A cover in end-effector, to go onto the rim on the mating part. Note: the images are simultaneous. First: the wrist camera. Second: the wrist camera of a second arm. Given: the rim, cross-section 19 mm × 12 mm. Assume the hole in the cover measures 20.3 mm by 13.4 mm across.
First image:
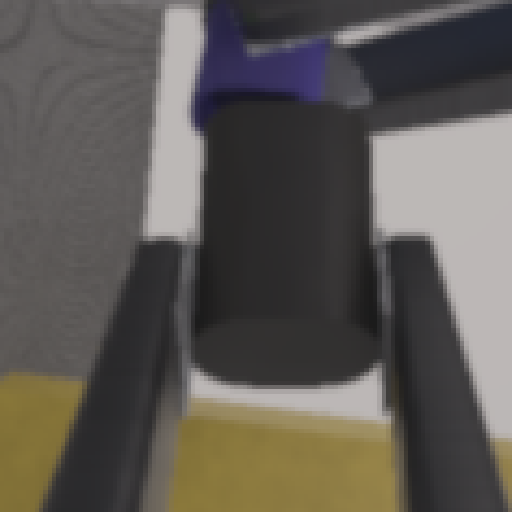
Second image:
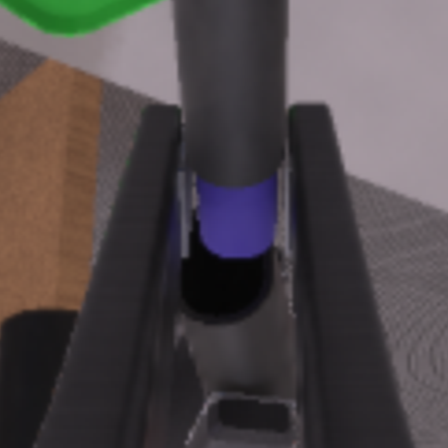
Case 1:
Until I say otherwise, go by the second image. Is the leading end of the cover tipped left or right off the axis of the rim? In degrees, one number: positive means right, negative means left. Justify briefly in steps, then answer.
Leading end at x=221, y=258
30 mm back along its center line: x=250, y=356
If it were straight, that would be at x=226, y=345
The difference has a component of 23.5 px right
At about 5.69 px/mm, that's 23.5 / 5.69 = 4.1 mm
Its tail end leans asin(4.1 / 30) = 8° that way, so its leading end points left
Final answer: -8

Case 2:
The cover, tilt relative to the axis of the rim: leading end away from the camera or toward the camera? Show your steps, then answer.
Leading end at x=221, y=258
30 mm back along its center line: x=250, y=356
If it were straight, that would be at x=226, y=345
The difference has a component of 13.6 px toward the camera
At about 5.45 px/mm, that's 13.6 / 5.45 = 2.5 mm
Its tail end leans asin(2.5 / 30) = 5° that way, so its leading end points away from the camera
Final answer: away

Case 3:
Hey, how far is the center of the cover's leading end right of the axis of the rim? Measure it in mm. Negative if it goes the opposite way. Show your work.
Leading end at x=221, y=258, rim at x=237, y=204
Gap along the axis ≈ 6.7 mm
Pushed straight on, it lands at x=219, y=236
Its miss has a component of 19.5 px left
Scale that way ≈ 6.4 px/mm
Offset = 19.5 / 6.4 = 3.0 mm
Final answer: -3.0

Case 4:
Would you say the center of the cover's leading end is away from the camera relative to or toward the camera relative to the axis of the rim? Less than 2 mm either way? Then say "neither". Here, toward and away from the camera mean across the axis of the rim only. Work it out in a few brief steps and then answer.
The second image: leading end at x=221, y=258, rim at x=237, y=204
The first image: leading end at x=287, y=137, rim at x=253, y=117
Let g be the gap along the axis, d the offset away from the second image's camera, and s the offset to the right in the second image
s ≈ -3.0 mm
In the second image it looks 8.3 mm out along the axis: 0.53 g - 0.85 d - 0.01 s = 8.3
In the first image it looks 1.9 mm out along the axis: 0.68 g + 0.1 d + 0.72 s = 1.9
Solving: g = 6.8 mm, d = -5.5 mm
Final answer: toward

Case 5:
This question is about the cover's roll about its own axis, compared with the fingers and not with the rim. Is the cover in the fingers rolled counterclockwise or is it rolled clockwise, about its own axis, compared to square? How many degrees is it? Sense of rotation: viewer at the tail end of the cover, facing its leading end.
clockwise, 1°
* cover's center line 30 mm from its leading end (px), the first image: x=285, y=326
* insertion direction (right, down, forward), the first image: [0.08, -0.63, 0.78]
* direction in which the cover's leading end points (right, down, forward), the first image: [-0.01, -0.73, 0.68]
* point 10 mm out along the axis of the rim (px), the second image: x=239, y=237
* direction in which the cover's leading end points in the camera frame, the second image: [-0.14, -0.74, -0.66]
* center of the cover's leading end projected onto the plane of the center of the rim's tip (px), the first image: x=291, y=104
